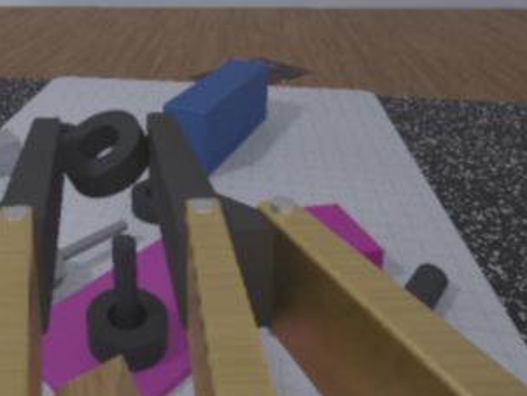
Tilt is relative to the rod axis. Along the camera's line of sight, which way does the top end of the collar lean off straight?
Toward the camera
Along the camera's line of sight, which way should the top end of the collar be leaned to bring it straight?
Away from the camera
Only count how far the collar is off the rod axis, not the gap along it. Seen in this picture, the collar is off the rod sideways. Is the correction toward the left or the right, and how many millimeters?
Toward the right, 3 mm
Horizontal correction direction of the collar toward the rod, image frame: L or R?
R
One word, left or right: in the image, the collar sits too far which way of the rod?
left
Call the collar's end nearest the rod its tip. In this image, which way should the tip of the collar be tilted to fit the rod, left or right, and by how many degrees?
Left, 22 degrees
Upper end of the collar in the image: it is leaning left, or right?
left
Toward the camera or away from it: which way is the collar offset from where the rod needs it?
Away
